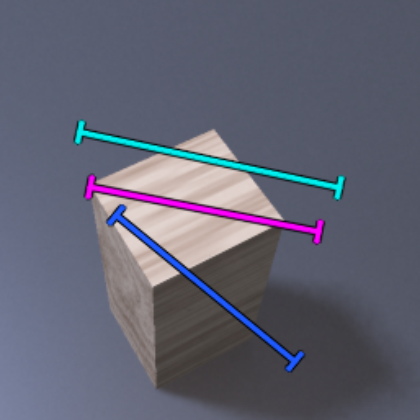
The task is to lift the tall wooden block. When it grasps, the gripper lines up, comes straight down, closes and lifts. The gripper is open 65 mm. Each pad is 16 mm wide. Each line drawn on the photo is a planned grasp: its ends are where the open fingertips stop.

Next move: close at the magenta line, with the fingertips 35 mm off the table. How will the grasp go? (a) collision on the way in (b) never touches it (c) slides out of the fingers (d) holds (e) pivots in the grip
c
